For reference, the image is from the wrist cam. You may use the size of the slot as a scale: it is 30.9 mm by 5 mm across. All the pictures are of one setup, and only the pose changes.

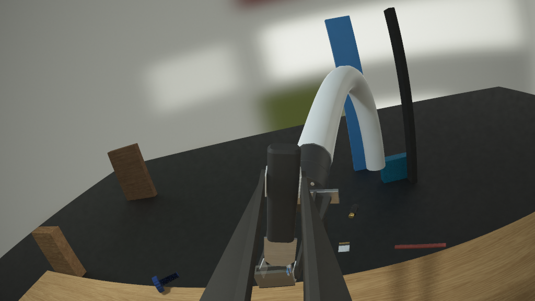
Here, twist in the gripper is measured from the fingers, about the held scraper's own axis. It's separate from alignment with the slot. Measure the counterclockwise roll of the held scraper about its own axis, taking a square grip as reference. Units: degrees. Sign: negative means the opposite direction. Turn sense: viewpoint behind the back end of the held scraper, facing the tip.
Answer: 0

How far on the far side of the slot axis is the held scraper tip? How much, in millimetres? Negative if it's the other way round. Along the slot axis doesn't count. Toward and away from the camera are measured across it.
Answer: -4.2

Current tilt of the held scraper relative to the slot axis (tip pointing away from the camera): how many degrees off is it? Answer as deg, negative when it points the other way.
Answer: 4

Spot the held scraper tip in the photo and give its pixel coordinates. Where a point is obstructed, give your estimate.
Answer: (279, 265)

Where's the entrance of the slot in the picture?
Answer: (271, 268)

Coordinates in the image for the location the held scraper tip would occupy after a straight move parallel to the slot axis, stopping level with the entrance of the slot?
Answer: (280, 269)

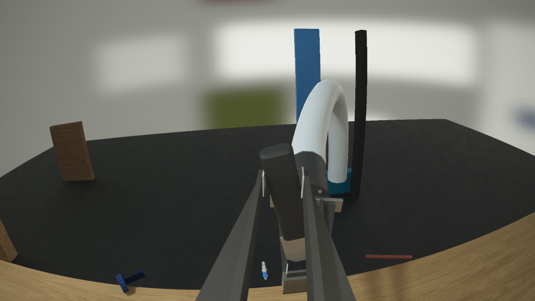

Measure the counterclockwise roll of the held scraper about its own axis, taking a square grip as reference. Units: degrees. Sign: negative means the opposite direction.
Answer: 8

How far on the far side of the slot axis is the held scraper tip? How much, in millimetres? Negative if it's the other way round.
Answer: 7.5

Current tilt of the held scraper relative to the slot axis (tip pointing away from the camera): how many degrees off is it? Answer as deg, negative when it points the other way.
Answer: 6

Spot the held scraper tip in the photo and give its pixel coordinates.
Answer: (302, 260)

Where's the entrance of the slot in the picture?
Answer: (302, 274)

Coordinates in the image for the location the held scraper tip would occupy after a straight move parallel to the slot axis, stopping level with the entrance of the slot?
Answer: (301, 267)

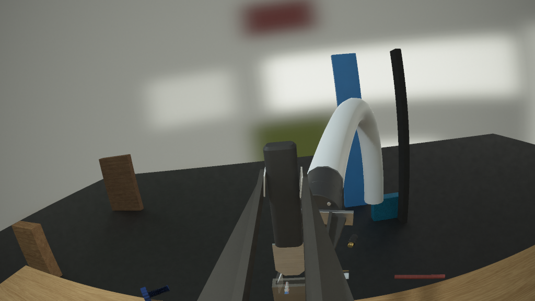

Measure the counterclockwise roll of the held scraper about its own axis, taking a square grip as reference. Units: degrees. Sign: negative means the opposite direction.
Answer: 0

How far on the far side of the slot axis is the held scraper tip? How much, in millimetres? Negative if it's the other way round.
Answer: -0.1

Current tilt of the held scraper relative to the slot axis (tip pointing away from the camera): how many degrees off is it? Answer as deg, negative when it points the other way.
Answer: 0

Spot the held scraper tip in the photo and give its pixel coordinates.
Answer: (291, 274)

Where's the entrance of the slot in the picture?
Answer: (292, 282)

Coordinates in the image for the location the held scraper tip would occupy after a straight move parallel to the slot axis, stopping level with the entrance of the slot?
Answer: (292, 282)

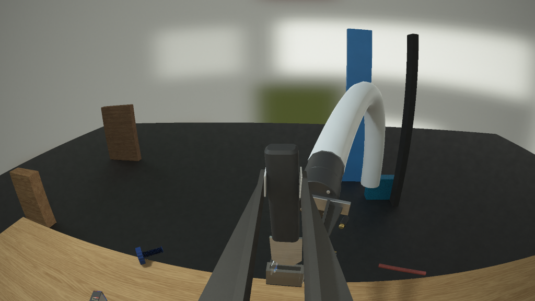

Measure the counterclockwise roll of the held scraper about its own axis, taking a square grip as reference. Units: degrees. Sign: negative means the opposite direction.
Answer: -5

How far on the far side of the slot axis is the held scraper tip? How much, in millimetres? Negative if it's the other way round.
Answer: -5.4

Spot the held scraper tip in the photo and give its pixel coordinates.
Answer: (286, 264)

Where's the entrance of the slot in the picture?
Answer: (285, 267)

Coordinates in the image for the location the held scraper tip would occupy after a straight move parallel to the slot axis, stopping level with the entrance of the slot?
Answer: (286, 272)

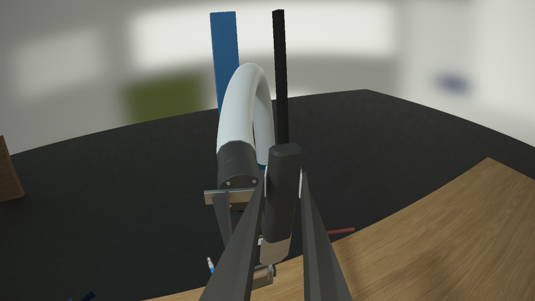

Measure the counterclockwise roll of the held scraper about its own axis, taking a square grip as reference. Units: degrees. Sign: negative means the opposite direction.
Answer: 27

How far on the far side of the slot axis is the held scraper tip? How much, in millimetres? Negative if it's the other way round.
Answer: 7.3

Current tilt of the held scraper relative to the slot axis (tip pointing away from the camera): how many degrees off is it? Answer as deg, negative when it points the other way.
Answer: -2

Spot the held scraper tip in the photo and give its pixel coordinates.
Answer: (273, 263)

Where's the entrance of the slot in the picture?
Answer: (253, 271)

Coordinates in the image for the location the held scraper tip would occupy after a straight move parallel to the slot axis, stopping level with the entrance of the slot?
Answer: (273, 266)

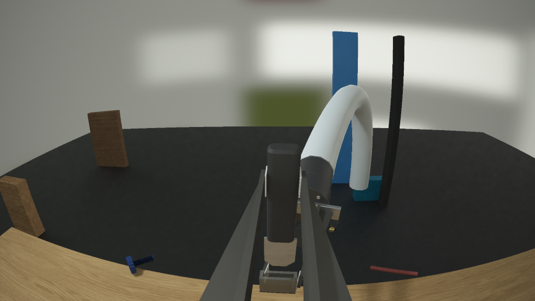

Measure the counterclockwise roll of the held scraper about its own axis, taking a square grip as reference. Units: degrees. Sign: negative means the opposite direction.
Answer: 0

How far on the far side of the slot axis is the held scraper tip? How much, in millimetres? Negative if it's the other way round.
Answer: -1.4

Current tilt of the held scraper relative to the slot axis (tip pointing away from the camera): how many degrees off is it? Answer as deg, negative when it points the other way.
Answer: 0

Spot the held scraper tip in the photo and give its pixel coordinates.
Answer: (279, 265)

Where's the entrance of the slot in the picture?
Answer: (278, 275)

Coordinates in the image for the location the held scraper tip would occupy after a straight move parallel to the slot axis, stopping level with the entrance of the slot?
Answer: (278, 276)

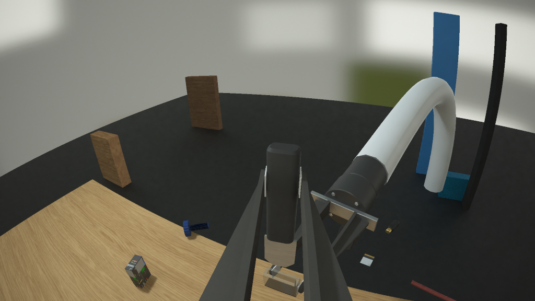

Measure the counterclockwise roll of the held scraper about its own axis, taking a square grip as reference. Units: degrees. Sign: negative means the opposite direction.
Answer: -11

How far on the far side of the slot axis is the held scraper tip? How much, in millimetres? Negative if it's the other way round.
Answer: -2.0

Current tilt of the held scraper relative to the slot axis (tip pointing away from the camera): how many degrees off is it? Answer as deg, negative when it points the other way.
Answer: -6

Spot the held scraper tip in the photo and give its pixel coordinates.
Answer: (279, 265)

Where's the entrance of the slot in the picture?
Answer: (281, 276)

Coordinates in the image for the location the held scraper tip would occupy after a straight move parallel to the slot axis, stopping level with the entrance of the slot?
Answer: (280, 278)

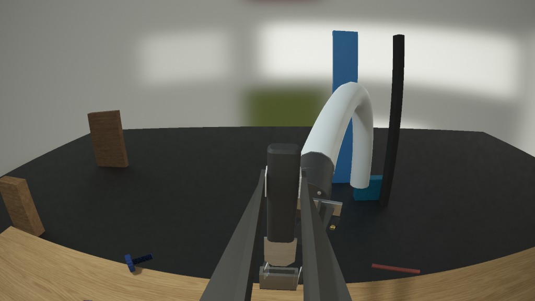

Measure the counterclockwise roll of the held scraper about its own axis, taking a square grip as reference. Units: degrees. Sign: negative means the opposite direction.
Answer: 0

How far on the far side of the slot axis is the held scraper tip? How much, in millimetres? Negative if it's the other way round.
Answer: 0.0

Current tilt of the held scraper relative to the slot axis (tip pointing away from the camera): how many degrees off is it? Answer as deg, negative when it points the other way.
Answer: 0

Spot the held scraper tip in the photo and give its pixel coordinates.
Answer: (279, 265)

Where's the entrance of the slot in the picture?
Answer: (278, 271)

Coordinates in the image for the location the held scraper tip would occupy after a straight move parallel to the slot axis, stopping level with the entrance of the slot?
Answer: (278, 271)
